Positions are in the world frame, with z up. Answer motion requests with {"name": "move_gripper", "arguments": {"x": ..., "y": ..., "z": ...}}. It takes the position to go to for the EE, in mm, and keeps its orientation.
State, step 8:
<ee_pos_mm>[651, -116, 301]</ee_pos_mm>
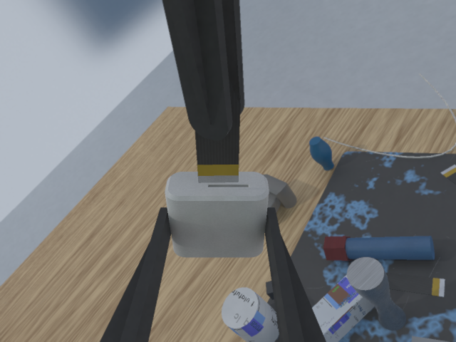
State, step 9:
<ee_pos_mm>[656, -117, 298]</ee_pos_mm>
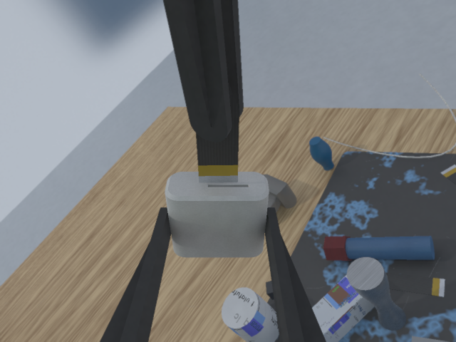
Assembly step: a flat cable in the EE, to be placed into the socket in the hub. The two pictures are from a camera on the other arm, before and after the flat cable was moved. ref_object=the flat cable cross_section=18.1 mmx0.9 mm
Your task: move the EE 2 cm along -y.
{"name": "move_gripper", "arguments": {"x": 656, "y": -137, "z": 298}}
